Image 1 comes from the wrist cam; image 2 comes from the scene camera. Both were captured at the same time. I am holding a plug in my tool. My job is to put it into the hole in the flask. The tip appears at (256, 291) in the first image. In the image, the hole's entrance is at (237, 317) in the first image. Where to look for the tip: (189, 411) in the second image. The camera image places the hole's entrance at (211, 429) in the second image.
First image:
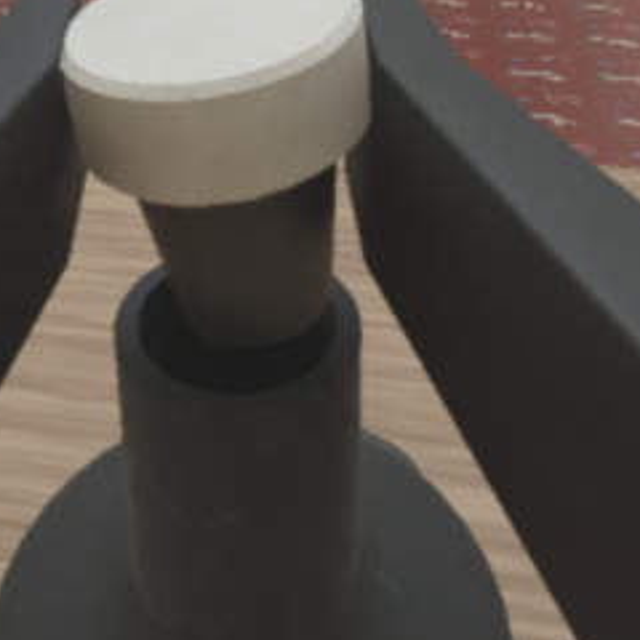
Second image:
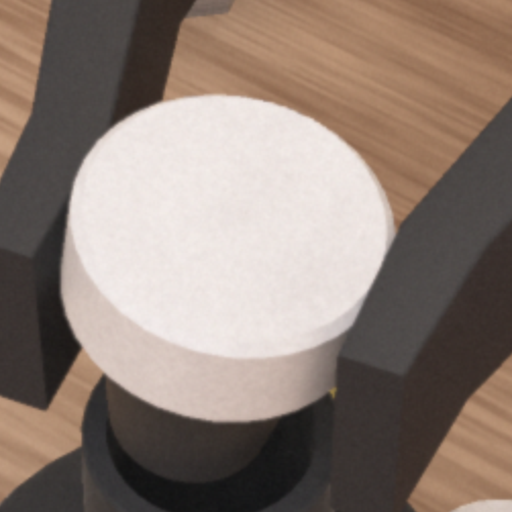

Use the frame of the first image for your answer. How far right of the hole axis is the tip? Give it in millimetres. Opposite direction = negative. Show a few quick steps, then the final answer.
Tip at (256, 291), hole at (237, 317)
Gap along the axis ≈ 2.8 mm
Pushed straight in, it lands at (257, 312)
Its miss has a component of 20.2 px right
Scale that way ≈ 9.32 px/mm
Offset = 20.2 / 9.32 = 2.2 mm
Answer: 2.2
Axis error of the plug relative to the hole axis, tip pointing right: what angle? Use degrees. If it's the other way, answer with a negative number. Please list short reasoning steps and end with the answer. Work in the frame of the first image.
Tip at (256, 291)
30 mm back along its center line: (211, 40)
If it were straight, that would be at (249, 35)
The difference has a component of 38.0 px left
At about 10.3 px/mm, that's 38.0 / 10.3 = 3.7 mm
Its back end leans asin(3.7 / 30) = 7° that way, so its tip points right
Answer: 7
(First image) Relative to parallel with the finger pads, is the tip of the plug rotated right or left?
right
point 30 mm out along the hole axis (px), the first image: (228, 65)
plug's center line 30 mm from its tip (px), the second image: (230, 233)
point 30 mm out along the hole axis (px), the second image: (216, 243)
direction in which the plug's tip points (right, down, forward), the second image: [-0.13, 0.64, 0.76]
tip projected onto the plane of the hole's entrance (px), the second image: (189, 427)
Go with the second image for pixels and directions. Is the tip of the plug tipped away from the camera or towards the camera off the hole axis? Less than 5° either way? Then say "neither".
neither
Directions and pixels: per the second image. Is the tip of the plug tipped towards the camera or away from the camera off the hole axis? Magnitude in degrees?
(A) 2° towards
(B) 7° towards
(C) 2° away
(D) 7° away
C
